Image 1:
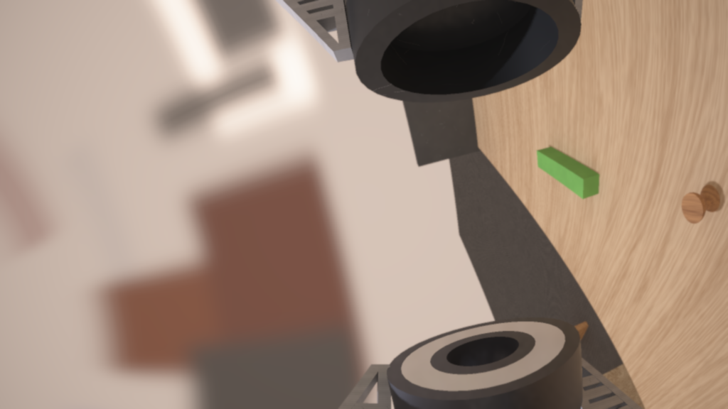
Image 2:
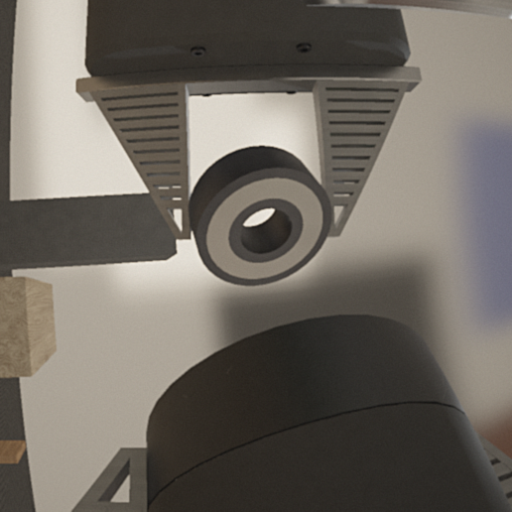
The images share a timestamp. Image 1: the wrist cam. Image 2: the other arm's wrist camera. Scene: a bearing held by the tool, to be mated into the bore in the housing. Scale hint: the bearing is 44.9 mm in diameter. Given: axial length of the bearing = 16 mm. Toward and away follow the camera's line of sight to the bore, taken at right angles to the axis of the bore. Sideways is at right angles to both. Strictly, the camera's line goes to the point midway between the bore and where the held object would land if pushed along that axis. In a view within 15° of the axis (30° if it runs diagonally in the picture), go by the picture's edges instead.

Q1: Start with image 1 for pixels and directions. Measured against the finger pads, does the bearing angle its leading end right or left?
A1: left

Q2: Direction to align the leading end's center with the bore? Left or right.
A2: right

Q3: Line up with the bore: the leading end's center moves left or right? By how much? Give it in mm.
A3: right, 9 mm

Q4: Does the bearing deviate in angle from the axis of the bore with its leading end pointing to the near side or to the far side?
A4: far side

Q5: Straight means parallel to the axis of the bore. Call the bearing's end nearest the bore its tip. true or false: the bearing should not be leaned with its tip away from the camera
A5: true
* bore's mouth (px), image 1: [472, 57]
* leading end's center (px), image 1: [482, 350]
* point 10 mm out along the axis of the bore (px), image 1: [482, 93]
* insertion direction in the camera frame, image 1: [-0.14, -0.99, 0.09]
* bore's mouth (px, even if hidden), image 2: [296, 423]
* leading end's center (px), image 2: [266, 232]
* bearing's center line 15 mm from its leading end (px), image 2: [253, 206]
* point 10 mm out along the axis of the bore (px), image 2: [285, 383]
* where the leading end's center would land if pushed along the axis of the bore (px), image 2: [338, 418]
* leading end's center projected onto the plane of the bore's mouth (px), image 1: [436, 61]
